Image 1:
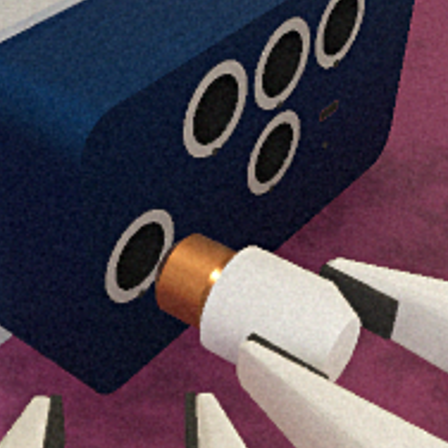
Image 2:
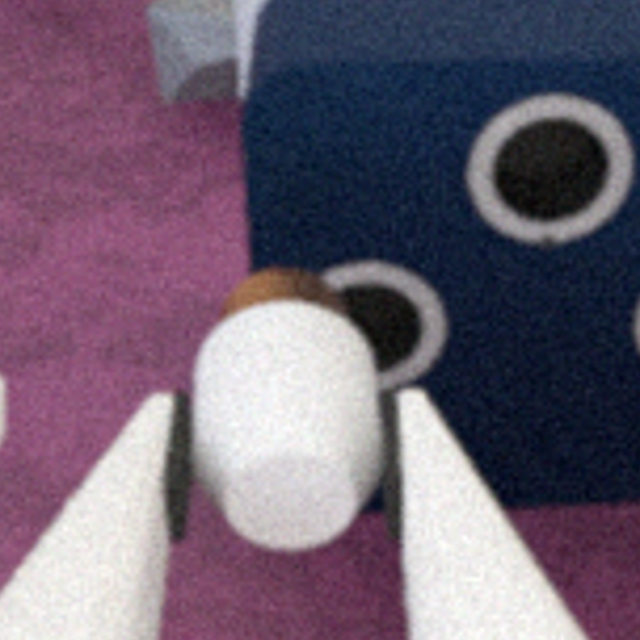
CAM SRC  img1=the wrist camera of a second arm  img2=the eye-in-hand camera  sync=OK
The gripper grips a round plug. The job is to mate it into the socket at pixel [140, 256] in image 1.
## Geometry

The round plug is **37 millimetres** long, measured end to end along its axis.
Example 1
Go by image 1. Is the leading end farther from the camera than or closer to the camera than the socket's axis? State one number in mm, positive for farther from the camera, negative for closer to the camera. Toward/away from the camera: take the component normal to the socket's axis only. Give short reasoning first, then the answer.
Image 1: leading end at (172, 267), socket at (140, 256)
Image 2: leading end at (282, 313), socket at (367, 329)
Let g be the gap along the axis, d the offset away from image 1's camera, and s the offset downward in image 1
s ≈ -1.3 mm
In image 1 it looks 6.4 mm out along the axis: 0.87 g + 0.5 d = 6.4
In image 2 it looks -10.7 mm across the axis (right is positive): 0.63 d - 0.78 s = -10.7
Solving: g = 18.0 mm, d = -18.6 mm
=> -18.6

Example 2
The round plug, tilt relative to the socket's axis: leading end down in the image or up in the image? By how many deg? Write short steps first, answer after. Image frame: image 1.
Leading end at (172, 267)
30 mm back along its center line: (307, 335)
If it were straight, that would be at (302, 341)
The difference has a component of 7.0 px up in the image
At about 5.63 px/mm, that's 7.0 / 5.63 = 1.2 mm
Its rear end leans asin(1.2 / 30) = 2° that way, so its leading end points down in the image
=> 2° down

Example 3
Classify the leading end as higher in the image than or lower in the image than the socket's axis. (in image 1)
Higher

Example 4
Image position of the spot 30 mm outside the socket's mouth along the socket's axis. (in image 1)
(251, 319)

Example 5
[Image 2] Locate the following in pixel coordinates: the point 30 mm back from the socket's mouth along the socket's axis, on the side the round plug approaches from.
(372, 461)

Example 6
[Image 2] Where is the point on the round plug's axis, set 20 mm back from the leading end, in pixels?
(286, 406)

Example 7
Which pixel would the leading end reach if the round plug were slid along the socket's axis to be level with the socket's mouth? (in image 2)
(287, 242)

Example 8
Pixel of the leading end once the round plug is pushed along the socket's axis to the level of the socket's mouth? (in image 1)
(103, 228)

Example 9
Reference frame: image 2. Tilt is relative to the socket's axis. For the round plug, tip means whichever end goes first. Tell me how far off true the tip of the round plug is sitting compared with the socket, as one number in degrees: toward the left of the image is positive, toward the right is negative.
3°
